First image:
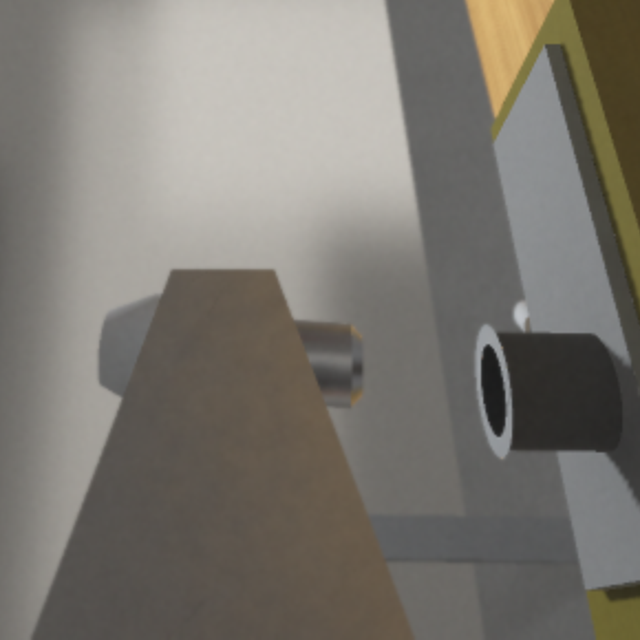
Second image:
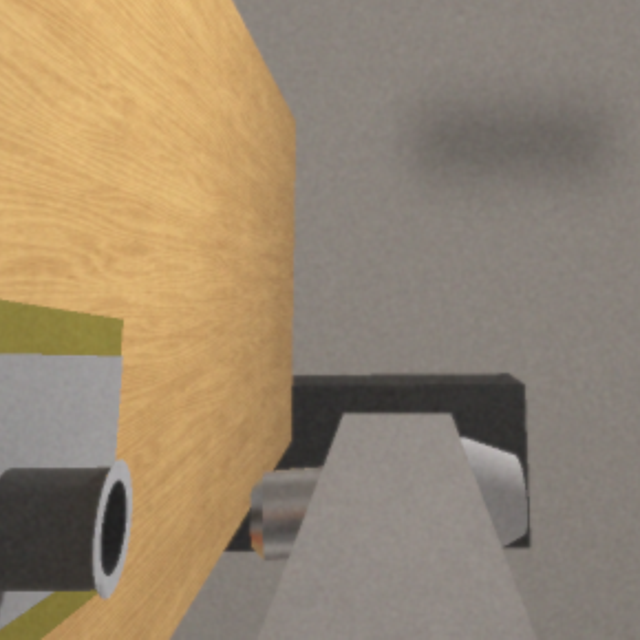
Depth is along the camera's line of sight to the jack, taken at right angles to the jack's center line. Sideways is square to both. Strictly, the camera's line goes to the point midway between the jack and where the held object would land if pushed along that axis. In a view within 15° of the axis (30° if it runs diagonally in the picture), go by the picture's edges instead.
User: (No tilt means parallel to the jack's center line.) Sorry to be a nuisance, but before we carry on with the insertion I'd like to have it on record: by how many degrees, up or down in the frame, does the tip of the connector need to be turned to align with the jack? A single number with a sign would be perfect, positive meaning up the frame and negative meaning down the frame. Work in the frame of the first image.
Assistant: +3°
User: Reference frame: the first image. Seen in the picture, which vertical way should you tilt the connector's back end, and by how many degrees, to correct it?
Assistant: Down, 3°
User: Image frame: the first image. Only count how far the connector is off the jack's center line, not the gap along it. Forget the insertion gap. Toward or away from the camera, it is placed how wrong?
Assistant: Too far away from the camera
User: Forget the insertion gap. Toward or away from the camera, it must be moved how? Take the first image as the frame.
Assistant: Toward the camera
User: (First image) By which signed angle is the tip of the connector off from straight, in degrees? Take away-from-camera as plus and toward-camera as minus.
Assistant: -4°
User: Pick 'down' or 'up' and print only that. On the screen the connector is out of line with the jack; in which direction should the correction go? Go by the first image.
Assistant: down
